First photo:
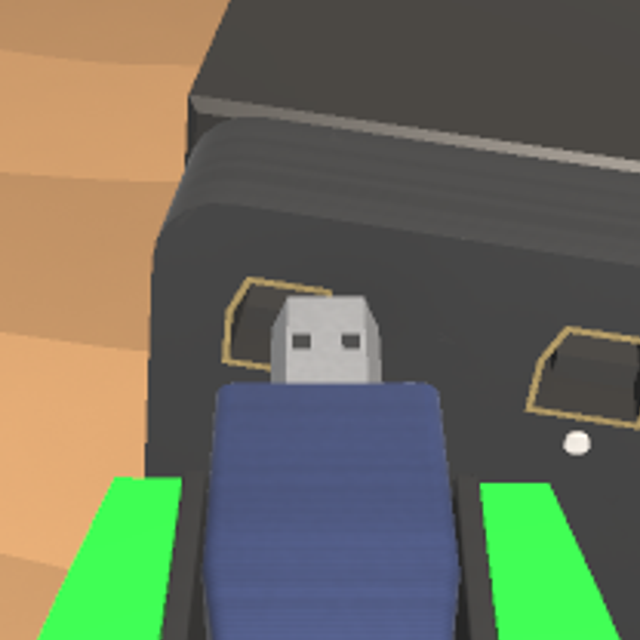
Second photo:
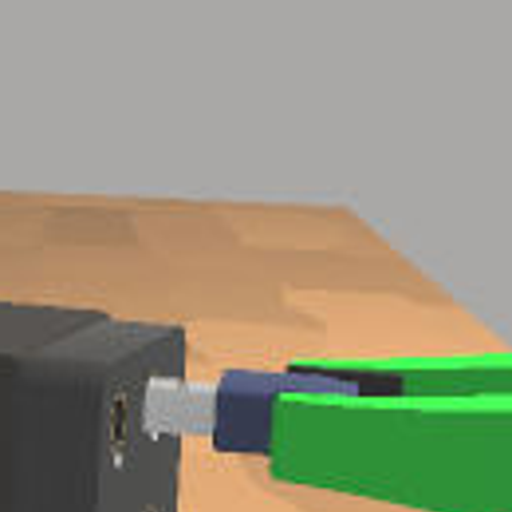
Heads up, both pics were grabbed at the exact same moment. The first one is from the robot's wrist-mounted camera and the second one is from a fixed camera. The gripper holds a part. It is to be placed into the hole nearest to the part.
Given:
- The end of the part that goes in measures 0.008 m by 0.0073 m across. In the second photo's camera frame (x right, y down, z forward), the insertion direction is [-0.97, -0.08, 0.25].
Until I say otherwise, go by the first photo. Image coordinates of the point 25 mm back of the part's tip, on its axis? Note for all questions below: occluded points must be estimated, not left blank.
[329, 577]
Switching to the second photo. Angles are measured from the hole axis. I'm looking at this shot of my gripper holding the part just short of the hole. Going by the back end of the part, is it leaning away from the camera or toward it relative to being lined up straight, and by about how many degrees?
Away from the camera, 7.3°
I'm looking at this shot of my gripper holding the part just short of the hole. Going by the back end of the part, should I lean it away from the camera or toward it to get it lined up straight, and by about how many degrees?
Toward the camera, 7.3°
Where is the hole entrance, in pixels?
[118, 421]
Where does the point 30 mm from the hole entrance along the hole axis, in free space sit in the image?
[295, 439]
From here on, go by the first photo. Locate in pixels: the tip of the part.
[325, 334]
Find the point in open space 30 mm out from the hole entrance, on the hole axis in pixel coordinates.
[215, 605]
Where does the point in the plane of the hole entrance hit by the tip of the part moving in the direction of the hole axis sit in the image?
[330, 306]
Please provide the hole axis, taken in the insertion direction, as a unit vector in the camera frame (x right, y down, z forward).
[0.14, -0.61, 0.78]
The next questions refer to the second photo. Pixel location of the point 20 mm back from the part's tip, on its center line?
[266, 413]
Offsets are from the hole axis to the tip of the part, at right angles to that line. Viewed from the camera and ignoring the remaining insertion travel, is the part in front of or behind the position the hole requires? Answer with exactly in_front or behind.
behind
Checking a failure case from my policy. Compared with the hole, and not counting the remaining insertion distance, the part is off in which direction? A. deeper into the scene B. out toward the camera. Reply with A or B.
A
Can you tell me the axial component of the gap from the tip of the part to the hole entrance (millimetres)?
3.8 mm
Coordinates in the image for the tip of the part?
[146, 403]
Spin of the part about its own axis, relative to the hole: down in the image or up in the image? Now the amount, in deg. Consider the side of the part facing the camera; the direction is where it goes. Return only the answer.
down, 5.8°
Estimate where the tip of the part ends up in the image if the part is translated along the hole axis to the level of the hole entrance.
[124, 401]
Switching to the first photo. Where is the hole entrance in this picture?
[283, 328]
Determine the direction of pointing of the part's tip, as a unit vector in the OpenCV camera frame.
[0.01, -0.63, 0.78]
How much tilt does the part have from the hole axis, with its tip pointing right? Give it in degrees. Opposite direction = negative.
-7.4
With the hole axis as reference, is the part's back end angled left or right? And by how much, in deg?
right, 7.4°
